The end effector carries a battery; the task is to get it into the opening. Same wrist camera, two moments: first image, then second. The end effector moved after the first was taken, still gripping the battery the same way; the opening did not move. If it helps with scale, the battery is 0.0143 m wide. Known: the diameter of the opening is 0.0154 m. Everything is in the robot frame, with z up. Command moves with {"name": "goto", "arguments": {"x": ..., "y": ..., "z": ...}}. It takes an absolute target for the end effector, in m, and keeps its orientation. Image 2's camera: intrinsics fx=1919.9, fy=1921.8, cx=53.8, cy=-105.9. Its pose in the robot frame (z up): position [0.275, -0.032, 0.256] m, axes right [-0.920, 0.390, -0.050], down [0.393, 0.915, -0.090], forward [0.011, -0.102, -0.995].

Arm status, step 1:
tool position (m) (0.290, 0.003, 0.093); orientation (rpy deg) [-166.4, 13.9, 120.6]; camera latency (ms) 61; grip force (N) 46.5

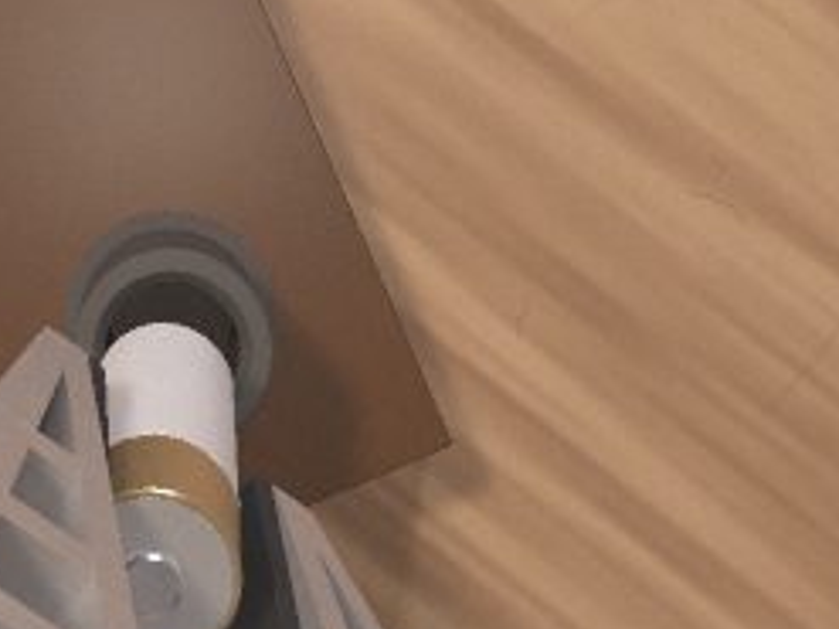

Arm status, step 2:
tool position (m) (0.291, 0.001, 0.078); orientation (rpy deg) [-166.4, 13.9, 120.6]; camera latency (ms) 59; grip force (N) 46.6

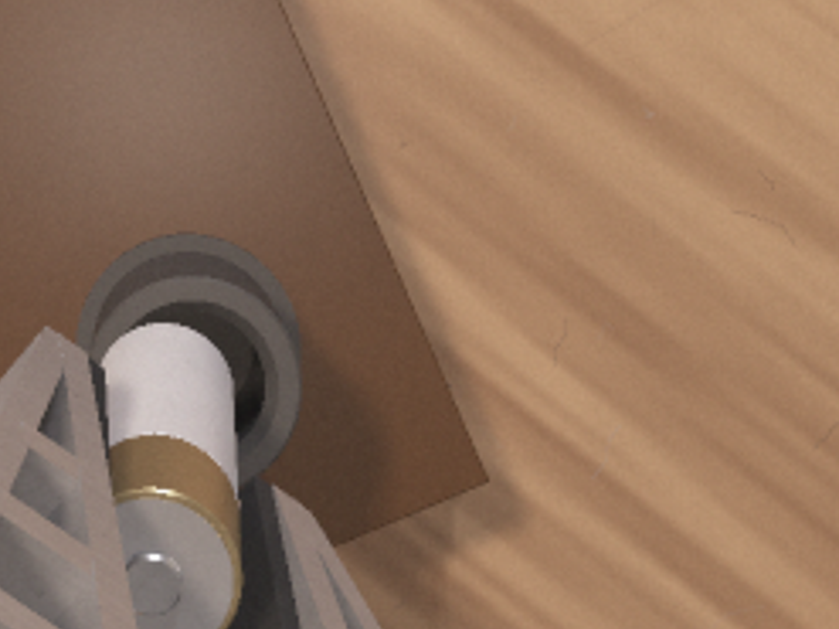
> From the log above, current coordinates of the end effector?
(0.291, 0.001, 0.078)
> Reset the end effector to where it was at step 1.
{"name": "goto", "arguments": {"x": 0.290, "y": 0.003, "z": 0.093}}
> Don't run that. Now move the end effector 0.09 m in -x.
{"name": "goto", "arguments": {"x": 0.201, "y": 0.001, "z": 0.078}}
